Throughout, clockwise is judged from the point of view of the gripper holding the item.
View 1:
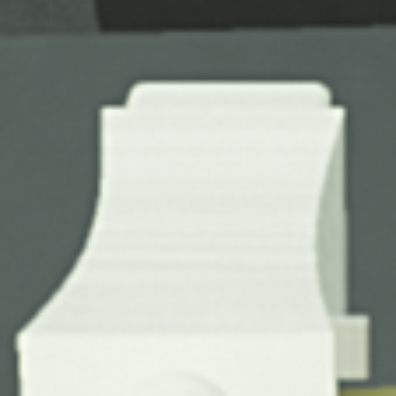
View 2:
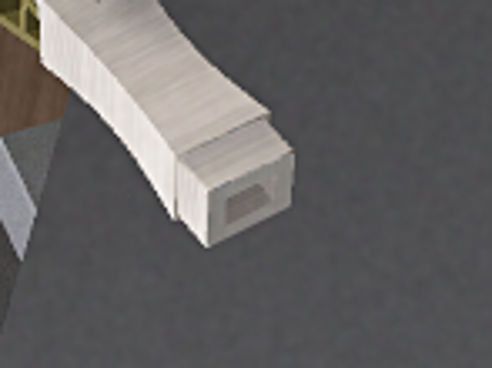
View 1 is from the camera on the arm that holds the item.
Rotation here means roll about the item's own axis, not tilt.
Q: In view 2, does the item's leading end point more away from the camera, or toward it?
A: Toward
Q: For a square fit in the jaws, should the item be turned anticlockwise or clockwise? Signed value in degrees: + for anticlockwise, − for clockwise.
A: 5.1
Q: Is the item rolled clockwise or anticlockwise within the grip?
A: Clockwise
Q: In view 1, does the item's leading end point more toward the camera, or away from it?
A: Away
